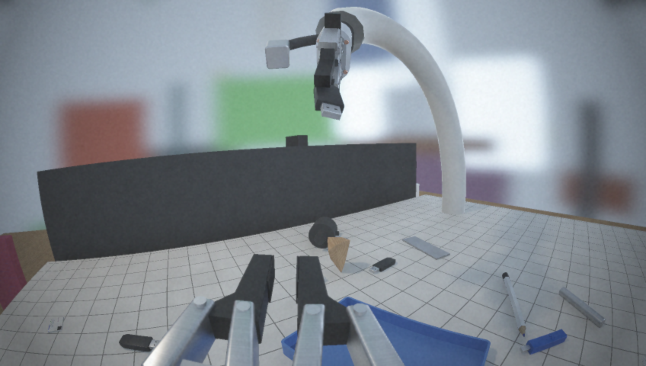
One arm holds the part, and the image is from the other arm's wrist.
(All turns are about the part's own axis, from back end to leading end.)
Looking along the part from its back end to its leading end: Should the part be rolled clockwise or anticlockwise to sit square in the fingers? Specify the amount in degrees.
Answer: 16.5° clockwise
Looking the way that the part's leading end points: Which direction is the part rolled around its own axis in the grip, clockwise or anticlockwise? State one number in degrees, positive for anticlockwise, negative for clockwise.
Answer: 16.5
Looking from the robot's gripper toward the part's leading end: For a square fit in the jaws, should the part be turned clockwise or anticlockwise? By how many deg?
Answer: 16.5° clockwise
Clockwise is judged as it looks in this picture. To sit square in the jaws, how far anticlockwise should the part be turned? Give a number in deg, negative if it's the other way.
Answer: 16.5
